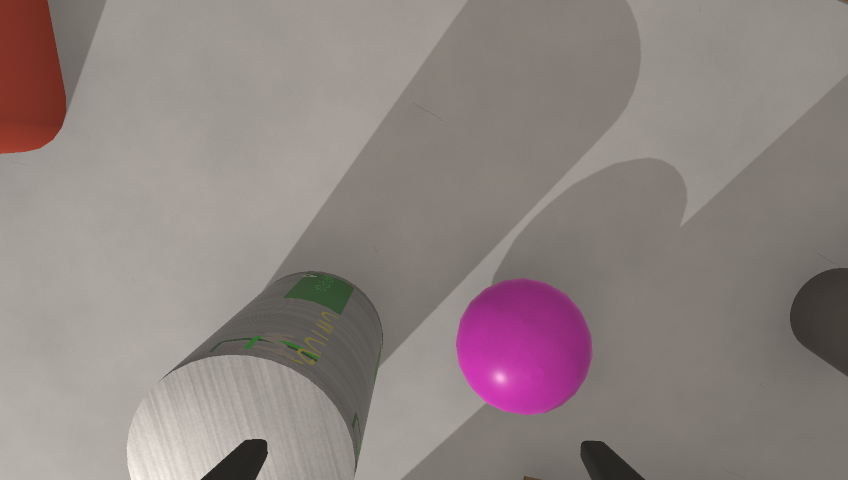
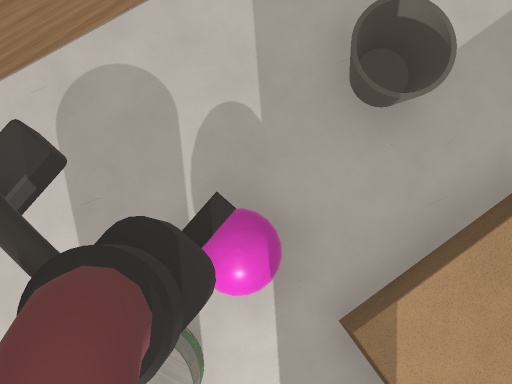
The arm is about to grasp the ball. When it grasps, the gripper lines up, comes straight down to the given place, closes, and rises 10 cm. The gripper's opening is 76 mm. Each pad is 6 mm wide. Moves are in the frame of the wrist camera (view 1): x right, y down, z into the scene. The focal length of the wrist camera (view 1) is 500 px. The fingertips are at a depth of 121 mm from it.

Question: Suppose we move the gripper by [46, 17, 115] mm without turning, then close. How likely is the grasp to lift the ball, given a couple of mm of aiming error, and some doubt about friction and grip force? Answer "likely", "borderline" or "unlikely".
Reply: borderline
